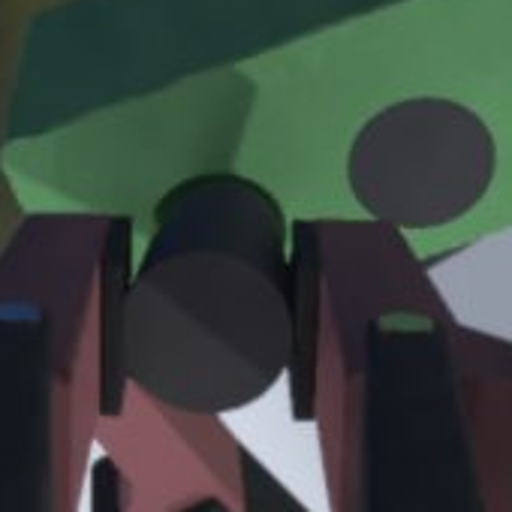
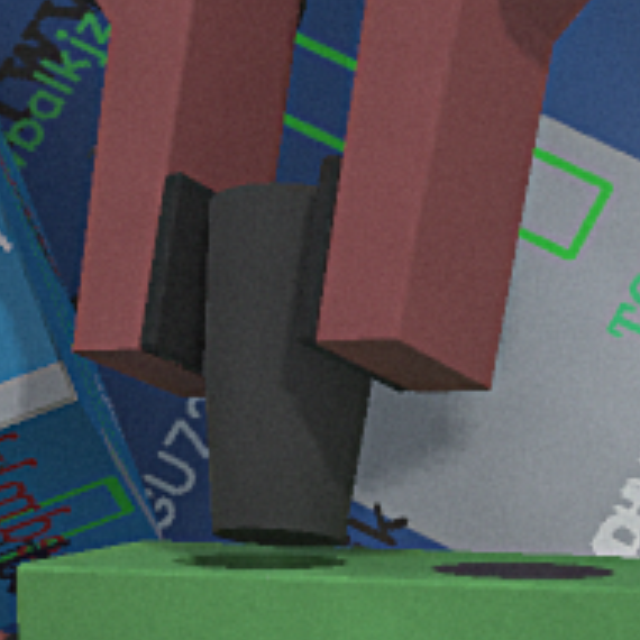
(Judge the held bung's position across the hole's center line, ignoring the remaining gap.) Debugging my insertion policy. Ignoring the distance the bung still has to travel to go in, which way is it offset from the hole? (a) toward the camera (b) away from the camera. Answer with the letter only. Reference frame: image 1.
a
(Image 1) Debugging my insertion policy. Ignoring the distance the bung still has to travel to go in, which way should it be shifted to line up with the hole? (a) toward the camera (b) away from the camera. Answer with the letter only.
b
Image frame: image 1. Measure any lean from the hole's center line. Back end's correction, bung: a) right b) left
a
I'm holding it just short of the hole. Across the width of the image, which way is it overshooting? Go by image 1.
To the right.
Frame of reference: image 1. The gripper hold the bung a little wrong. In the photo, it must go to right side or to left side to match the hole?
Left side
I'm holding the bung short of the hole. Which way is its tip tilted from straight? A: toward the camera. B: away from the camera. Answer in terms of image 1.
B
